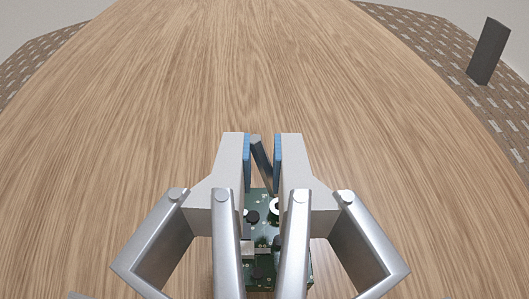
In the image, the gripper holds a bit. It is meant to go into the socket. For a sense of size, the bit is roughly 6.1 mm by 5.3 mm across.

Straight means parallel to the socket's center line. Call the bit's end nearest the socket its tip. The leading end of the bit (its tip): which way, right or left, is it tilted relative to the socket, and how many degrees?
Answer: Right, 15.6°
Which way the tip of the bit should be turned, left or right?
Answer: It should be turned to the left.
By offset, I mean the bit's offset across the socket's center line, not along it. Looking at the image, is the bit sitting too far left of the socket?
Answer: Yes
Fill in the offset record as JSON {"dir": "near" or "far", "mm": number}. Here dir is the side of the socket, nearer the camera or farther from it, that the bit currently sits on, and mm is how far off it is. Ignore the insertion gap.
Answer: {"dir": "near", "mm": 5.2}
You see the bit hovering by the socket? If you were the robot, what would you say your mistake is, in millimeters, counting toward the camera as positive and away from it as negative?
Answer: +5.2 mm
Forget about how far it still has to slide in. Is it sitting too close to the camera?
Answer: Yes
